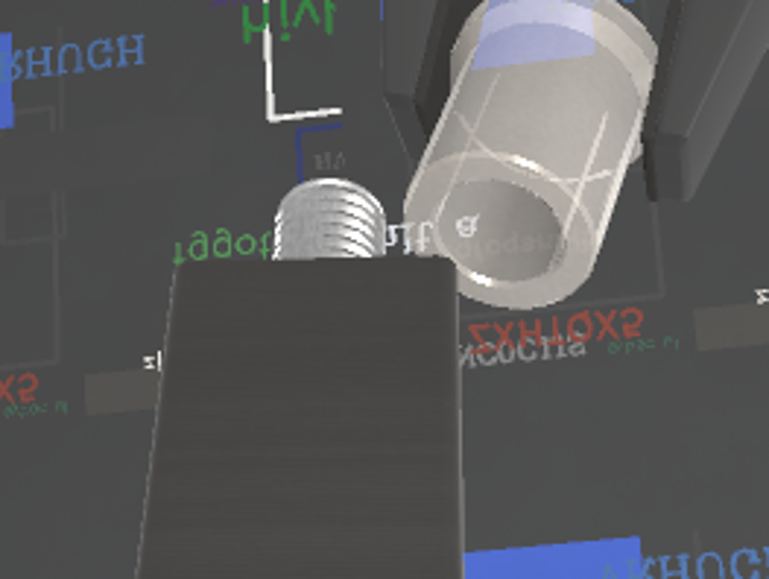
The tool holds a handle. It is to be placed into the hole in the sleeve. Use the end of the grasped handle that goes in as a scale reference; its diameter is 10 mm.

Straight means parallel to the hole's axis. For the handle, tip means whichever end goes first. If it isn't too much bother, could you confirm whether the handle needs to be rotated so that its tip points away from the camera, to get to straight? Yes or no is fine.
No

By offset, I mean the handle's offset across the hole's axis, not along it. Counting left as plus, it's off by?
14.0 mm

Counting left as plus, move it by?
-14.0 mm

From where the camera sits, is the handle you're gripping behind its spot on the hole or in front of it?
Behind

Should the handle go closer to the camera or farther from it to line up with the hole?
Closer

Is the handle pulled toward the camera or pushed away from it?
pushed

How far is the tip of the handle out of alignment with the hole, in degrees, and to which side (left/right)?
15 degrees, left

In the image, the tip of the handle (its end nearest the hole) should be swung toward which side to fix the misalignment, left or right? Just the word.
right

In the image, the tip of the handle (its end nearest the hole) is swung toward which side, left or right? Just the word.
left
